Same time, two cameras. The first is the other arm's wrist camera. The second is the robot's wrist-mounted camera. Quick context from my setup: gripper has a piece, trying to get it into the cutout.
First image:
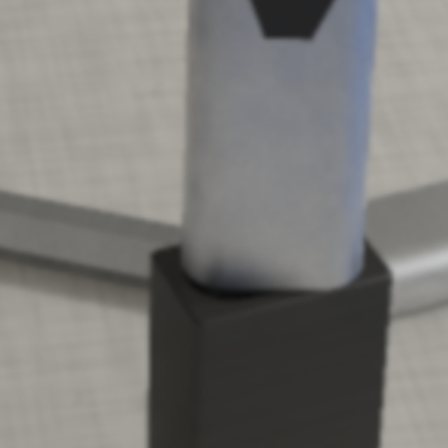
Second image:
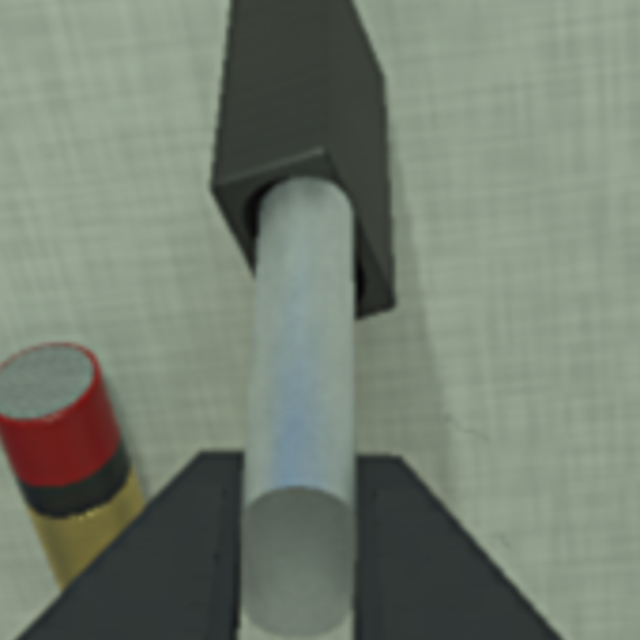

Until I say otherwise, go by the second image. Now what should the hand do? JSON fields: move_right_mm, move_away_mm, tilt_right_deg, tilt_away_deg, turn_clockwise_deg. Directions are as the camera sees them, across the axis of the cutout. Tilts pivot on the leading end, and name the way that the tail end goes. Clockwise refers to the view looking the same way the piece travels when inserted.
{"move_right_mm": 0.0, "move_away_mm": 0.0, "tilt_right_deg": 0, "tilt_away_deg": 0, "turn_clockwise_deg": -22}
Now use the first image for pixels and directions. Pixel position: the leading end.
[271, 260]
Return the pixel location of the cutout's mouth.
[271, 261]
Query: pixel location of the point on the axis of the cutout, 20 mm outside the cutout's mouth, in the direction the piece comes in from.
[278, 106]
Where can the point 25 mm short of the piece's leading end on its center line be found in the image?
[280, 64]
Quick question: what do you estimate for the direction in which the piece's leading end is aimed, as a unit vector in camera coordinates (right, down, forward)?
[-0.02, 0.90, 0.44]
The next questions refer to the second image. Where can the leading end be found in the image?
[305, 251]
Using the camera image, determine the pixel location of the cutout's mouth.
[305, 250]
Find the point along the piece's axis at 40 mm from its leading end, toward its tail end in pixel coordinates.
[298, 520]
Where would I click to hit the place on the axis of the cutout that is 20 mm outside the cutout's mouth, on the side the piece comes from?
[302, 371]
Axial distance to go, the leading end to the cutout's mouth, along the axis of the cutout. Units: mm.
0 mm
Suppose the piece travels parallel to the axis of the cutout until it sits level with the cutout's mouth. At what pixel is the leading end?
[305, 250]
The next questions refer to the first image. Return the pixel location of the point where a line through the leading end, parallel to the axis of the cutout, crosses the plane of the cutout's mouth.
[271, 261]
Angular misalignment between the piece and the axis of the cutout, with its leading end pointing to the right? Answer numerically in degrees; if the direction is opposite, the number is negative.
0
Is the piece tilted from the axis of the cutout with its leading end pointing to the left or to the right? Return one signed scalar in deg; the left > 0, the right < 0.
0
